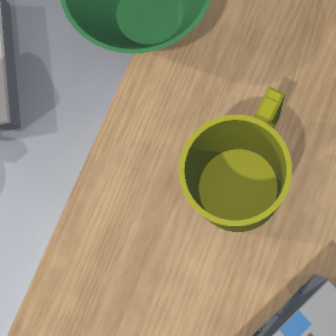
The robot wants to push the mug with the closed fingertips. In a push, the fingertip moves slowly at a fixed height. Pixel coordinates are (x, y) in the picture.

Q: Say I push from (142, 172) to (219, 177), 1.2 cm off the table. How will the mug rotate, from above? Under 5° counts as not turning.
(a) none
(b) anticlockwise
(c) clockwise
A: a

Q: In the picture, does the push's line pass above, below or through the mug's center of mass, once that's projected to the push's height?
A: Through it

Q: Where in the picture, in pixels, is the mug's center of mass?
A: (241, 173)
